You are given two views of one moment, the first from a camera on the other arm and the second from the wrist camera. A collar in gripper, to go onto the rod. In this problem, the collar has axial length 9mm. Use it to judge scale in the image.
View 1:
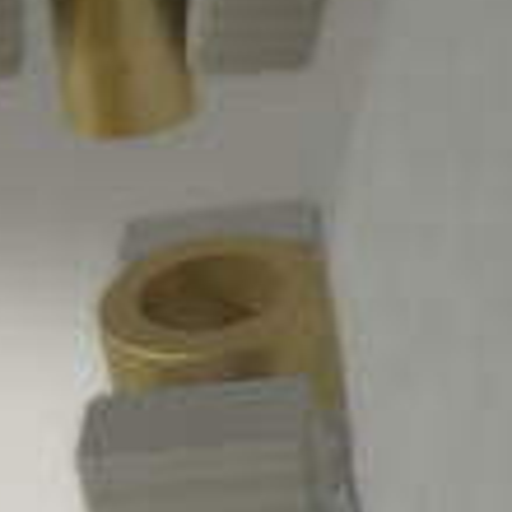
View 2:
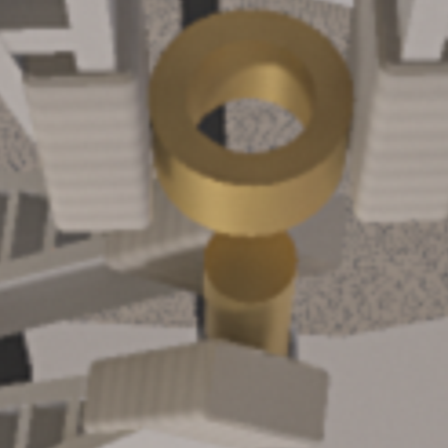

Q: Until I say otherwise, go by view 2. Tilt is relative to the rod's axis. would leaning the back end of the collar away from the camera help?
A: no
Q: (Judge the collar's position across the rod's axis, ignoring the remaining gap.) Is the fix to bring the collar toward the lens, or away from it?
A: Toward the lens, 4.1 mm.
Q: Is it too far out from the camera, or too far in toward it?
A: Too far out from the camera, 4.1 mm.
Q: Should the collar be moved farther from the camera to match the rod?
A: No
